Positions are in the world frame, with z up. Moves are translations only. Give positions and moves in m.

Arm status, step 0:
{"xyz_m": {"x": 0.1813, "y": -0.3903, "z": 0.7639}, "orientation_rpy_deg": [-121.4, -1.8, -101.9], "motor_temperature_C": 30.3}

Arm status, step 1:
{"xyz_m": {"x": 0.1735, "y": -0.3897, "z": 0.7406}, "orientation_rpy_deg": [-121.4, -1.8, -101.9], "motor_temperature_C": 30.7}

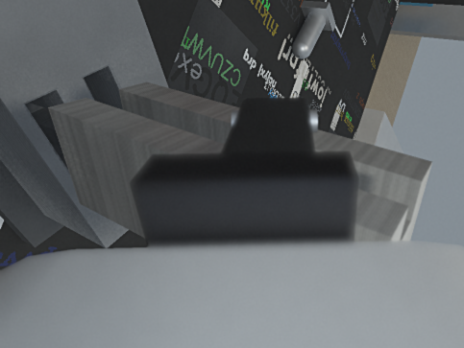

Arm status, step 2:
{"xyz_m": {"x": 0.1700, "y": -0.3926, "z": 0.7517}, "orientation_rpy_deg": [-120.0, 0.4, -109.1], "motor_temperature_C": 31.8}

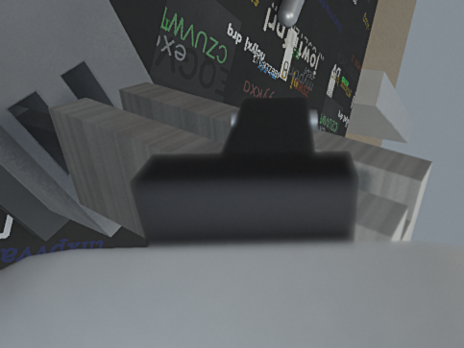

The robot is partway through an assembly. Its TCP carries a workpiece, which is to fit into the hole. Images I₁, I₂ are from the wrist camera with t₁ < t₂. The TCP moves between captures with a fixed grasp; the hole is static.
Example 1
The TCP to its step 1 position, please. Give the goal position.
{"x": 0.1735, "y": -0.3897, "z": 0.7406}
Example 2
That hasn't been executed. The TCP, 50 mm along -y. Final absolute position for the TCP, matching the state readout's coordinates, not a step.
{"x": 0.1700, "y": -0.4426, "z": 0.7517}
